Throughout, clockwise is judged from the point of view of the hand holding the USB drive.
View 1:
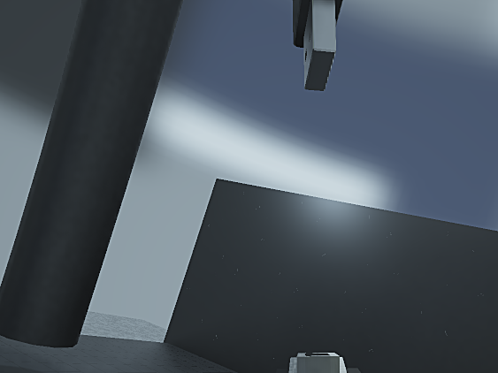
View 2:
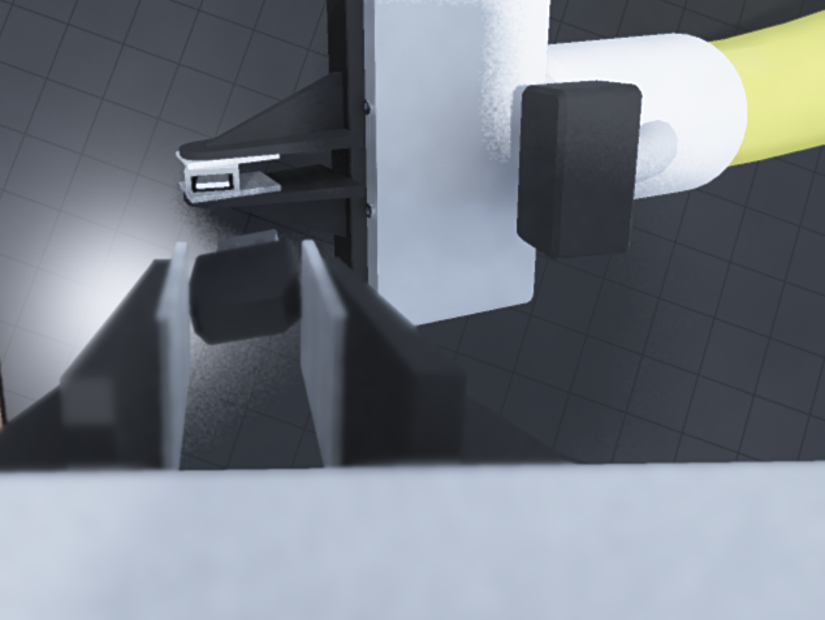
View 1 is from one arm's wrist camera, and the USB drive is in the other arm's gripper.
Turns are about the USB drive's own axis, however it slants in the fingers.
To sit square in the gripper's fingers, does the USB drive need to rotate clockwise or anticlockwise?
Clockwise
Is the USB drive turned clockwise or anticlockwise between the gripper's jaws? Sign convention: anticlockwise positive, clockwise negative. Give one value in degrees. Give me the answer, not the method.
11.8
